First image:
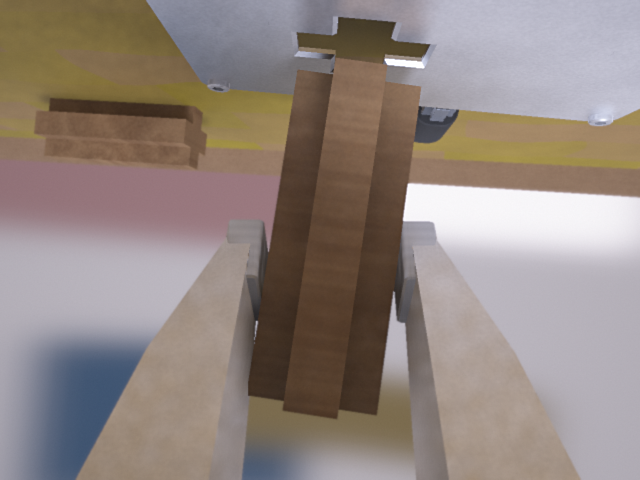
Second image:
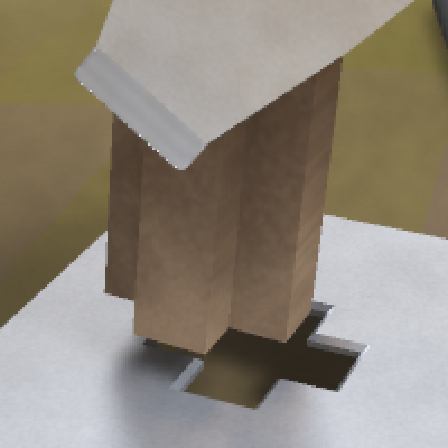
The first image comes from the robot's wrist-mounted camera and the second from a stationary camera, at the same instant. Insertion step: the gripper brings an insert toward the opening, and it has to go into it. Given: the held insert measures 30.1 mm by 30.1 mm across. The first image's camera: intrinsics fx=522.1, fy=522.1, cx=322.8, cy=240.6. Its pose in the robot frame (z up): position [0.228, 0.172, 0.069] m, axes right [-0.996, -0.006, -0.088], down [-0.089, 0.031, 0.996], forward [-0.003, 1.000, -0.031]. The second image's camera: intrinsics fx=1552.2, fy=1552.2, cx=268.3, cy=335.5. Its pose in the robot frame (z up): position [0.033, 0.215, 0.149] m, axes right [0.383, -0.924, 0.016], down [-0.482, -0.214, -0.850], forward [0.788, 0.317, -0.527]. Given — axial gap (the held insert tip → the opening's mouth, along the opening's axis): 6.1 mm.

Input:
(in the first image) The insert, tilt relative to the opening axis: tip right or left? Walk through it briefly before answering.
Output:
Tip at [357, 87]
50 mm back along its center line: [329, 284]
If it were straight, that would be at [340, 285]
The difference has a component of 11.4 px left
At about 4.07 px/mm, that's 11.4 / 4.07 = 2.8 mm
Its tail end leans asin(2.8 / 50) = 3° that way, so its tip points right
Answer: right
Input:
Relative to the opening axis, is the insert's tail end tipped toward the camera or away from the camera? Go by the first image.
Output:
toward
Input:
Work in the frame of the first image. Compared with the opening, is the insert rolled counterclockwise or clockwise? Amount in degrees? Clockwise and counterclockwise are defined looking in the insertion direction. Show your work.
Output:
Across its tip, its midline runs from [298, 79] to [417, 95]
Matched to the opening, that would run from [298, 78] to [417, 96]
So it's rolled about 1° counterclockwise
Answer: counterclockwise, 1°
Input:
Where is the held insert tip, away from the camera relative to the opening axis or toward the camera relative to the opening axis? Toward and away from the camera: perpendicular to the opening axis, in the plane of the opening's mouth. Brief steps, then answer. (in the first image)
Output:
The first image: tip at [357, 87], opening at [361, 50]
The second image: tip at [208, 301], opening at [255, 345]
Let g be the gap along the axis, d the offset away from the first image's camera, and s the offset to the right in the first image
s ≈ -0.1 mm
In the first image it looks 8.7 mm out along the axis: 0.93 g + 0.38 d = 8.7
In the second image it looks -7.5 mm across the axis (right is positive): -0.94 d - 0.34 s = -7.5
Solving: g = 6.1 mm, d = 8.0 mm
Answer: away
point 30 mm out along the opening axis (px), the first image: [350, 176]
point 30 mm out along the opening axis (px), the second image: [258, 171]
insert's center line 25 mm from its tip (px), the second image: [221, 153]
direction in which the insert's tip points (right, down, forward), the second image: [-0.09, 0.86, 0.50]
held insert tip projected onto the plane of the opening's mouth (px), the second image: [208, 335]
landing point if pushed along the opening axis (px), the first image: [360, 63]
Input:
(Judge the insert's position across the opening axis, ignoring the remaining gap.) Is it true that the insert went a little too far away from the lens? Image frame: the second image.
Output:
Yes
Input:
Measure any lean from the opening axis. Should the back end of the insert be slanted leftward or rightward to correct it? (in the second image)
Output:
It should be slanted leftward.
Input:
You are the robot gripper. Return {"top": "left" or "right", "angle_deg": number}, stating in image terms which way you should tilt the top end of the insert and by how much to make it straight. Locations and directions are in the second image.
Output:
{"top": "left", "angle_deg": 5}
